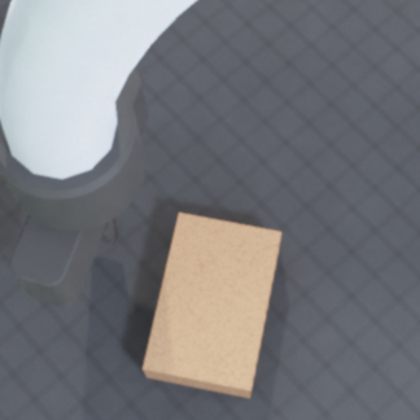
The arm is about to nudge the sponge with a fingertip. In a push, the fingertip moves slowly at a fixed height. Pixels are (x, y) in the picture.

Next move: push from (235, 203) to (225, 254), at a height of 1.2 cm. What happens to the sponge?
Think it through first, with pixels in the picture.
In the picture, it goes mostly down.
The center of mass is at (214, 304).
The push's line passes through the center of mass.
Pushing down, through the center of mass, slides it with almost no turn.
Answer: It slides along with almost no turn.
